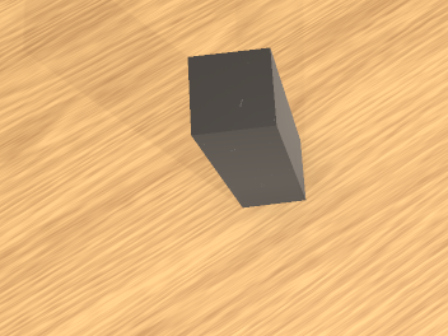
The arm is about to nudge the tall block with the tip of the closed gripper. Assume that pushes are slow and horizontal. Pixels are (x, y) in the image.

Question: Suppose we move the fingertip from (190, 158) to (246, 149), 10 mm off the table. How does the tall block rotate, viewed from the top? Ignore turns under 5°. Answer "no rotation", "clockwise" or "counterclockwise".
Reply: clockwise
